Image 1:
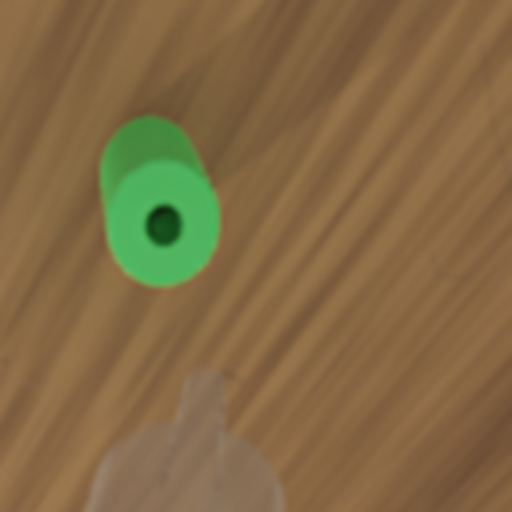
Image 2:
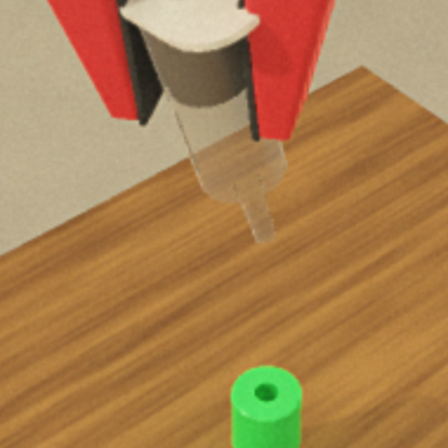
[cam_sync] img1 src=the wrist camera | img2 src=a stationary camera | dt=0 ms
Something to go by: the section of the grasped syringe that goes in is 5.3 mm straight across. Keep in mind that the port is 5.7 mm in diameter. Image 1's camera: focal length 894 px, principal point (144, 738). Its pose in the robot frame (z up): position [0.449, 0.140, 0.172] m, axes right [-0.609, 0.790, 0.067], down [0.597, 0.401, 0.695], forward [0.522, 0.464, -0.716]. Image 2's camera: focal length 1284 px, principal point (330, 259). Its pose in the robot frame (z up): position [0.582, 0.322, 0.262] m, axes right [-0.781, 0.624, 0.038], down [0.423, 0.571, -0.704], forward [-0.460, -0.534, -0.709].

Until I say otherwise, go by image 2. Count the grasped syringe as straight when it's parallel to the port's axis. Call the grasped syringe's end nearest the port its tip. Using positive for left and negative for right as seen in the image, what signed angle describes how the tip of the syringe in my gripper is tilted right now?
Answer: -13°
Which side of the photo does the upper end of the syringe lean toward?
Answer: The left.
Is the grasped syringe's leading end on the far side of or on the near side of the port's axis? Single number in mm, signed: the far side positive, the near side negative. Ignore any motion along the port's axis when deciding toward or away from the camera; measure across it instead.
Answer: -1.5
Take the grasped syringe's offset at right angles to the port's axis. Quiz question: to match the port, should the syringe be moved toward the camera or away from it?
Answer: Away from it
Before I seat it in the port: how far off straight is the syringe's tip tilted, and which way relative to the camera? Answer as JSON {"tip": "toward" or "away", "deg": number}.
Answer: {"tip": "away", "deg": 5}
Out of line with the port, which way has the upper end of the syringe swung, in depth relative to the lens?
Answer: Toward the lens
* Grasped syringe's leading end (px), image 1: (205, 386)
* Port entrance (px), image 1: (164, 226)
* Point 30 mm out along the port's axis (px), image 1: (184, 298)
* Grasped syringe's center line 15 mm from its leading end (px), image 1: (192, 474)
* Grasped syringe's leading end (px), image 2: (265, 236)
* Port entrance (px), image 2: (266, 392)
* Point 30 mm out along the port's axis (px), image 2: (267, 304)
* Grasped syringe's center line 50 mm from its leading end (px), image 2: (201, 49)
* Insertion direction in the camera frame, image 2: [-0.04, 0.70, 0.71]
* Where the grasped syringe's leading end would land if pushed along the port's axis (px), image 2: (265, 397)
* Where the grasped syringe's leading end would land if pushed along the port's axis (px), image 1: (164, 237)
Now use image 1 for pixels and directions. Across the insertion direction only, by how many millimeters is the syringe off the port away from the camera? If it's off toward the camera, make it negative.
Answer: +1.5 mm
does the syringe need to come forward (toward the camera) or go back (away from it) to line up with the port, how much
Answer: forward, 1.5 mm
